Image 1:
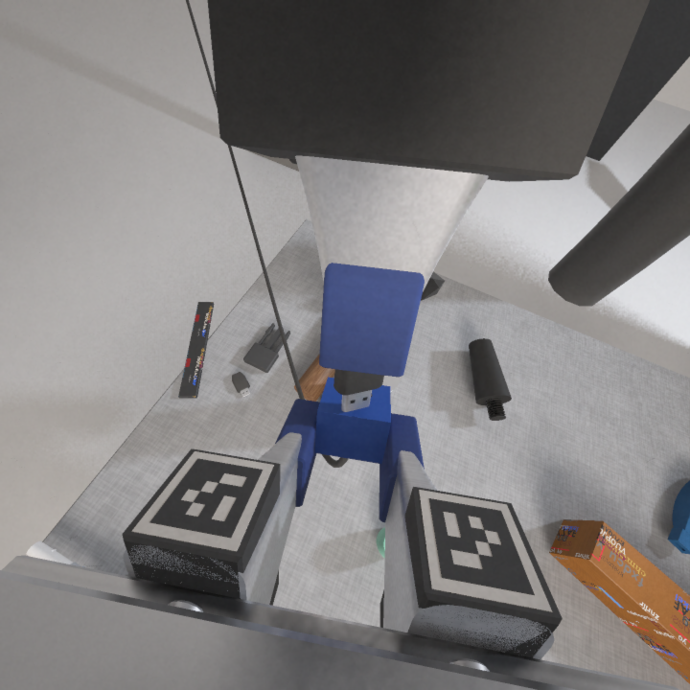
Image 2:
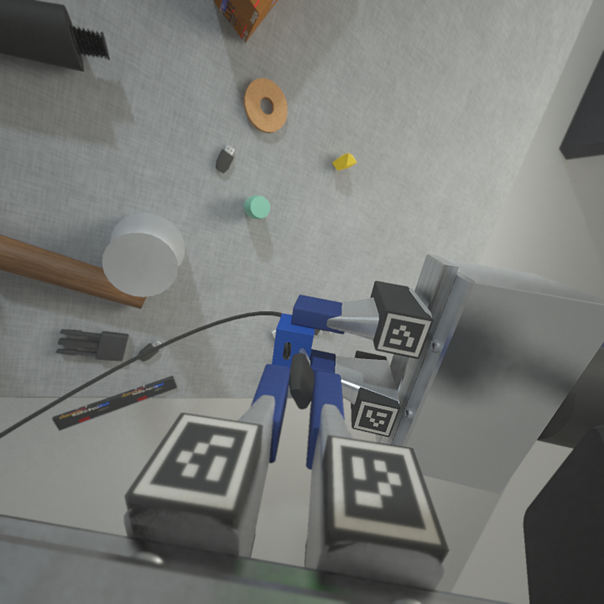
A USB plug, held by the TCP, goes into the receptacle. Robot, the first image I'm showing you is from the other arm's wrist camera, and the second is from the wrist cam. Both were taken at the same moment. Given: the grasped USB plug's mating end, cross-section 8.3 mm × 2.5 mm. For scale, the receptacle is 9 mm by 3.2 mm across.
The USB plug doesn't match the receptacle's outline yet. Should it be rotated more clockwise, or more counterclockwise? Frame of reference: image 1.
It should be rotated more clockwise.
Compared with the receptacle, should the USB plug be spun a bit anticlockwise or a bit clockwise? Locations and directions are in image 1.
clockwise
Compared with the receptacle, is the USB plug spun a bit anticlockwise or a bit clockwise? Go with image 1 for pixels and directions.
anticlockwise
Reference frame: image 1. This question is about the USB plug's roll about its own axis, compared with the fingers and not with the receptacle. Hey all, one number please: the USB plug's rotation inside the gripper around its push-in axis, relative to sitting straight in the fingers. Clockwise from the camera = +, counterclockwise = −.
-30°
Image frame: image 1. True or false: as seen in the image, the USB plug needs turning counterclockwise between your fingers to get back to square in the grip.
False
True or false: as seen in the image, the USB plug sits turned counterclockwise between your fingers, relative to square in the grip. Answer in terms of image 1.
True
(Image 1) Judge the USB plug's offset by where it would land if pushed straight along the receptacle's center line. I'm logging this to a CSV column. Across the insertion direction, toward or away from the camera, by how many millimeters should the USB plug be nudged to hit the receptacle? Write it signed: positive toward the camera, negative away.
-7.9
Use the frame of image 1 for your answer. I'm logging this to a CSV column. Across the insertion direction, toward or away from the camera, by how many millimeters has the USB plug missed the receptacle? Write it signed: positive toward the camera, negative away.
7.9
